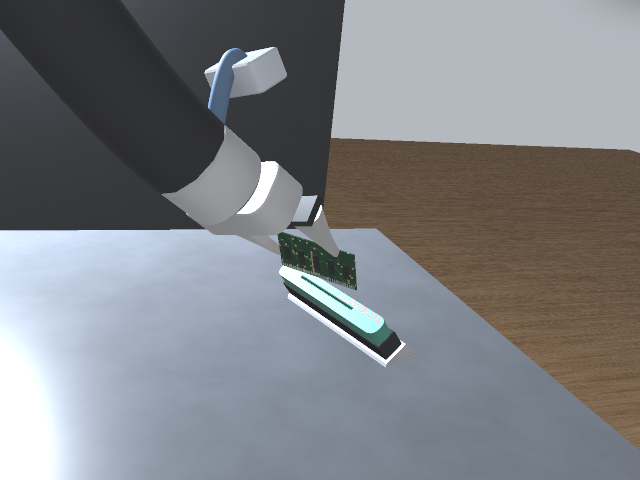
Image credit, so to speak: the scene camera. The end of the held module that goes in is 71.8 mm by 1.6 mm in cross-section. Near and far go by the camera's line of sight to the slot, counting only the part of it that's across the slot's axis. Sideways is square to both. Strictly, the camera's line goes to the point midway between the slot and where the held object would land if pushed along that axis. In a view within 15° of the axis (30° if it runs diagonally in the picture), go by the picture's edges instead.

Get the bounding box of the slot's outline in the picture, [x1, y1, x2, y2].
[301, 276, 351, 309]
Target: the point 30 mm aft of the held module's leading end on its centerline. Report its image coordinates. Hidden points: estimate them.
(315, 248)
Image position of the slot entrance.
(325, 291)
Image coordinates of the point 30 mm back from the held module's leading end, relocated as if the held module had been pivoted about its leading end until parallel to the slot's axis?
(303, 252)
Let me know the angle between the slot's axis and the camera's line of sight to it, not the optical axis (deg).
49°
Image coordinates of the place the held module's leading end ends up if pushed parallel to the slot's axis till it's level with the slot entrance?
(327, 290)
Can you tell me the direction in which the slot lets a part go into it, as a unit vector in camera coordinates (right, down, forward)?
[0.41, 0.69, 0.60]
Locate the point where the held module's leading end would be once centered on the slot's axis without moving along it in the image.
(317, 278)
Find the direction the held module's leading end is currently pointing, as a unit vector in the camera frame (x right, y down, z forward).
[0.08, 0.79, 0.61]
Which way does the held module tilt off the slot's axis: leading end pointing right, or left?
Left
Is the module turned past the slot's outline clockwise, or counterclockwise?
counterclockwise
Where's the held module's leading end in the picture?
(318, 277)
